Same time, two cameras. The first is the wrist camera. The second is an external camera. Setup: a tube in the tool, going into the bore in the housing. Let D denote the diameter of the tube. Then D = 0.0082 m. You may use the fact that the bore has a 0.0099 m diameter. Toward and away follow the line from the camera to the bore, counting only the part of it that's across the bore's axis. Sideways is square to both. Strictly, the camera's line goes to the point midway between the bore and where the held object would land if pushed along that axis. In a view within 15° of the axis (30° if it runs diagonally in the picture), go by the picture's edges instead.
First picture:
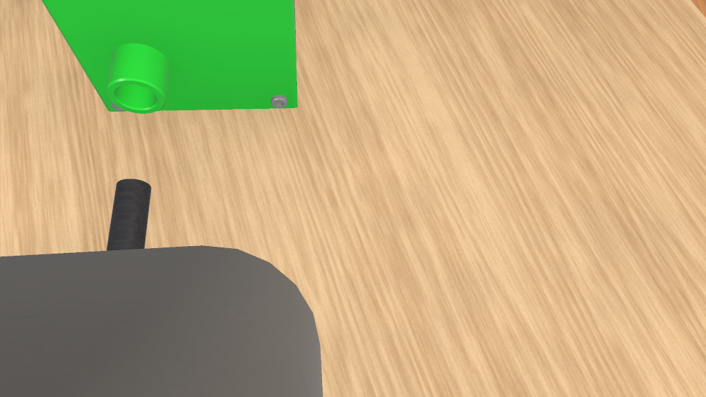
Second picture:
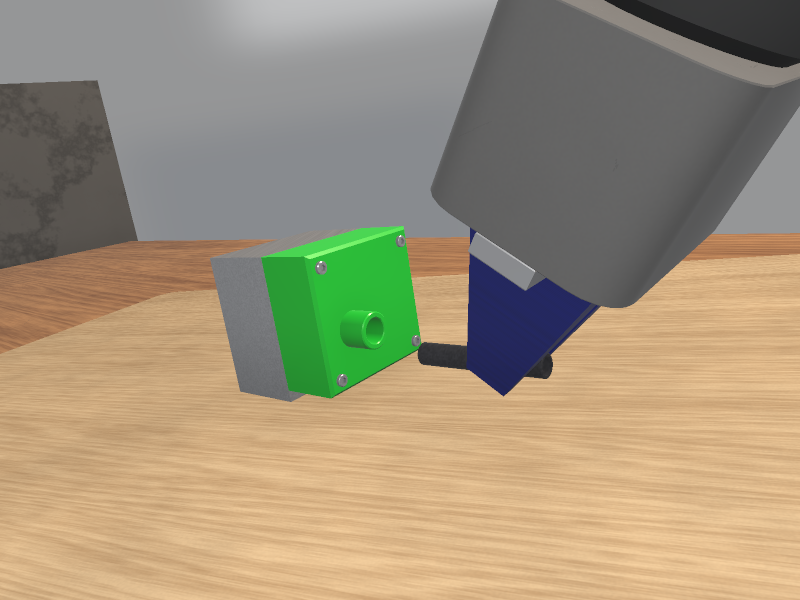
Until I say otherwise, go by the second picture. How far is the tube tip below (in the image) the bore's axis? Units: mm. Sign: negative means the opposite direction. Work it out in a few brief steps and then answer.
Tip at (424, 353), bore at (375, 330)
Gap along the axis ≈ 22.3 mm
Pushed straight in, it lands at (378, 348)
Its miss has a component of 17.3 px toward the bottom of the picture
Scale that way ≈ 2.64 px/mm
Offset = 17.3 / 2.64 = 6.6 mm
Final answer: 6.6

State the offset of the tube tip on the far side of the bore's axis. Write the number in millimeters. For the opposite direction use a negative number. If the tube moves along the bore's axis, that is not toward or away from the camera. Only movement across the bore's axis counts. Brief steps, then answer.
The second picture: tip at (424, 353), bore at (375, 330)
The first picture: tip at (134, 186), bore at (136, 97)
Let g be the gap along the axis, d the offset away from the second picture's camera, and s the offset downward in the second picture
s ≈ 6.6 mm
In the second picture it looks 18.2 mm out along the axis: 0.75 g + 0.66 d - 0.01 s = 18.2
In the first picture it looks 2.4 mm across the axis (right is positive): 1.0 d - 0.02 s = 2.4
Solving: g = 22.1 mm, d = 2.5 mm
Final answer: 2.5
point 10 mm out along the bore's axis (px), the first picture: (131, 130)
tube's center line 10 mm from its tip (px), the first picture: (129, 222)
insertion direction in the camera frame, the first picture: [-0.07, -0.89, 0.44]
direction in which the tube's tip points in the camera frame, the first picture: [-0.08, -0.89, 0.45]
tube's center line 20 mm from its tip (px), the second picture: (471, 358)
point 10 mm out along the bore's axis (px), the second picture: (395, 332)
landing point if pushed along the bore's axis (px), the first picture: (143, 114)
